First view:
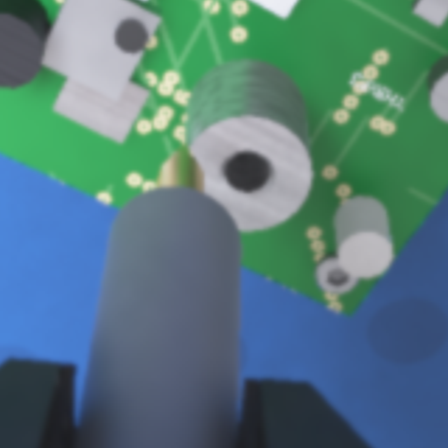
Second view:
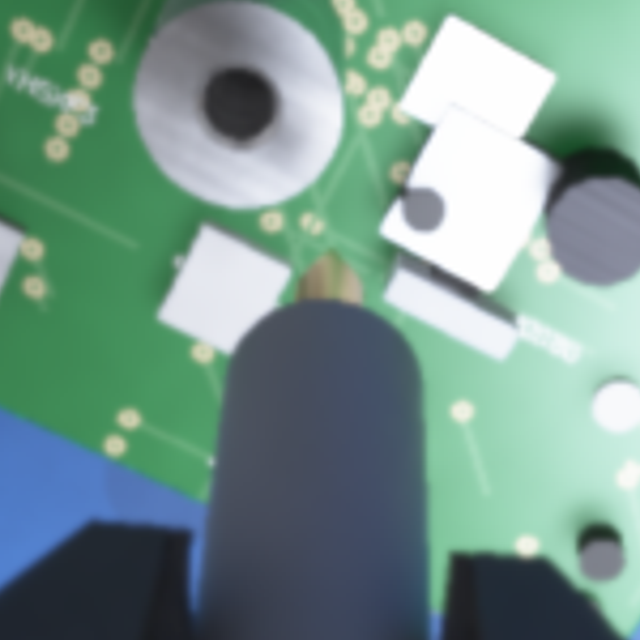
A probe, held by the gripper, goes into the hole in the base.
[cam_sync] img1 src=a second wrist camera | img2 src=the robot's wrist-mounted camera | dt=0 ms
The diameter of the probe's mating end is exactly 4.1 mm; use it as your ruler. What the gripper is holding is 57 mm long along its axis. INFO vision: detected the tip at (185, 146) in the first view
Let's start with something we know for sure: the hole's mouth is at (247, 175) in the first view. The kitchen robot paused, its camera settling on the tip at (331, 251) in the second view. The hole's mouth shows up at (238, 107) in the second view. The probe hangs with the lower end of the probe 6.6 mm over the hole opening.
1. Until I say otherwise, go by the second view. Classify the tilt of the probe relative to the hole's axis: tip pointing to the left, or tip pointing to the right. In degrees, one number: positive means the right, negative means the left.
-2
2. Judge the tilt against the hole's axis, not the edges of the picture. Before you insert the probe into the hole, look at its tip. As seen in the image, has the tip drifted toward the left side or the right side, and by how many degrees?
The left side, 2 degrees
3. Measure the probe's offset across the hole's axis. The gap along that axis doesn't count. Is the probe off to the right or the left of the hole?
It's off to the right.
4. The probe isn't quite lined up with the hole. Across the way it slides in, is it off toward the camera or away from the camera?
away
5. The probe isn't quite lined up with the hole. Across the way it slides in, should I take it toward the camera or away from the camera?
toward
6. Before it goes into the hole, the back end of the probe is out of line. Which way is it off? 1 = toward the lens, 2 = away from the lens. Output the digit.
2
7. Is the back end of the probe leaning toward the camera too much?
No
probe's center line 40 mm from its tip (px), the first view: (160, 405)
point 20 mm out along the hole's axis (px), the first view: (249, 290)
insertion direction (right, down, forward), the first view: [-0.03, -0.69, 0.72]
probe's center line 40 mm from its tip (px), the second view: (313, 613)
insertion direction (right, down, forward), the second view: [-0.03, -0.56, 0.83]
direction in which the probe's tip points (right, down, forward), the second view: [-0.05, -0.60, 0.80]
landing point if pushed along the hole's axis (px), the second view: (335, 213)
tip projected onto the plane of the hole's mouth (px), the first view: (186, 112)
